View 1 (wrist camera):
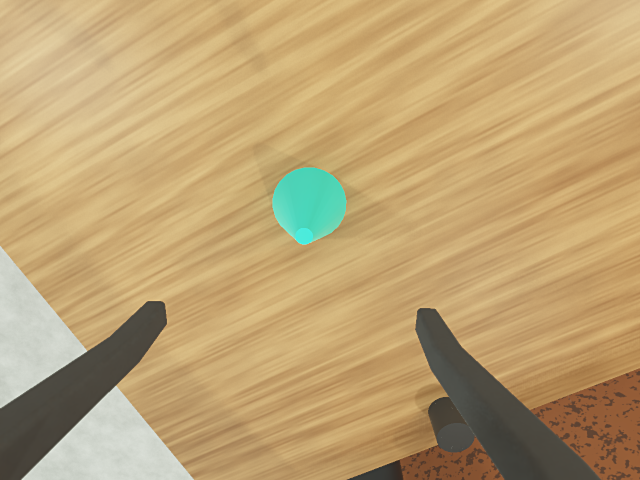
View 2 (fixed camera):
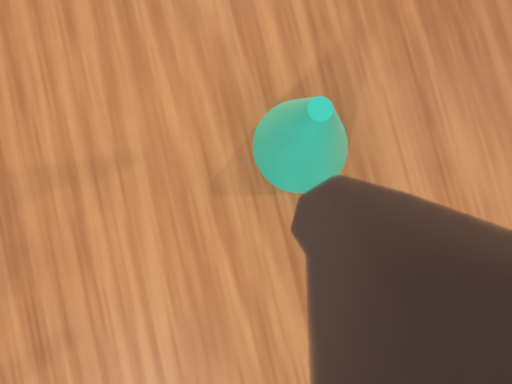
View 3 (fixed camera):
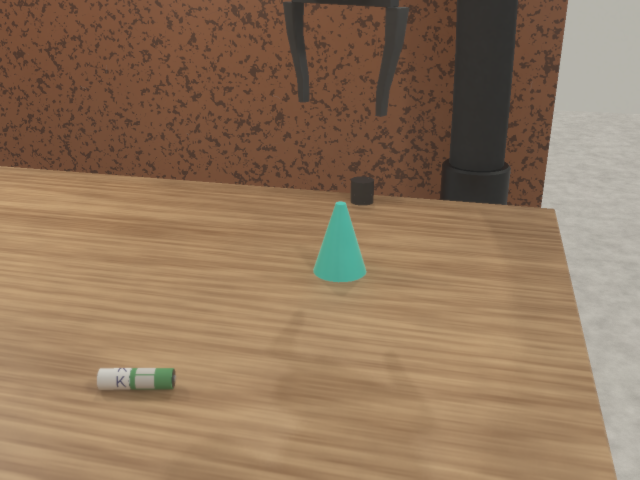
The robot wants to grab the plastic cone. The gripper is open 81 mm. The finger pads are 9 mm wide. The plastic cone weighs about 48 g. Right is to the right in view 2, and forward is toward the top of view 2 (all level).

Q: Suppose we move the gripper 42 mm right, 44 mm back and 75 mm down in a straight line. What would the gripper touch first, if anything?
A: Nothing
